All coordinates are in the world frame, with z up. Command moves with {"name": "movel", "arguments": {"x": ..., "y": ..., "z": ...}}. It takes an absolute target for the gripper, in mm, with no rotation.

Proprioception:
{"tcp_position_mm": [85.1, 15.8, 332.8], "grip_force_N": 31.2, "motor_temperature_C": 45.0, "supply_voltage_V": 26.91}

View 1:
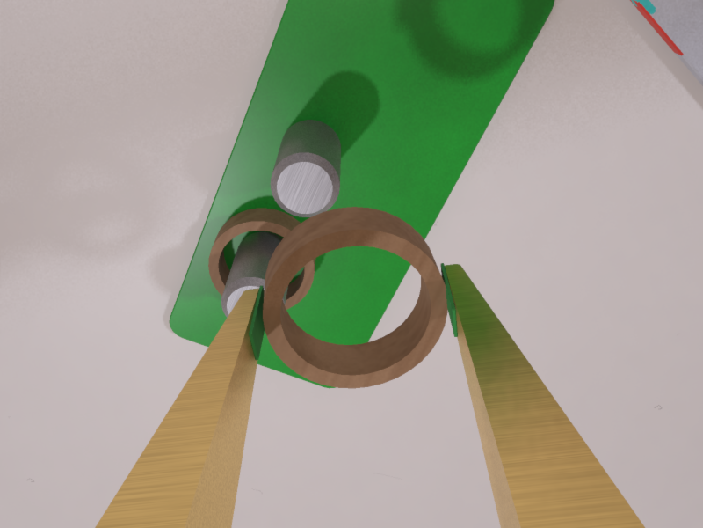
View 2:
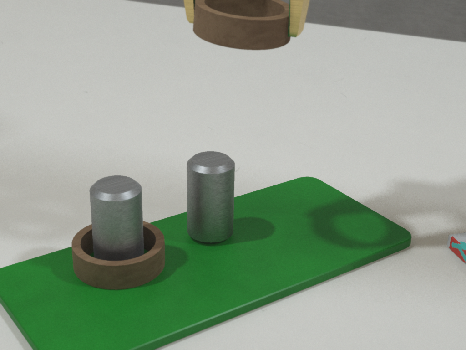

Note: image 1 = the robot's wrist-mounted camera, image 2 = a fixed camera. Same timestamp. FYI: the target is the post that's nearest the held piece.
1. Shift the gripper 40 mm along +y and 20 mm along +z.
{"name": "movel", "arguments": {"x": 85.1, "y": 55.8, "z": 352.8}}
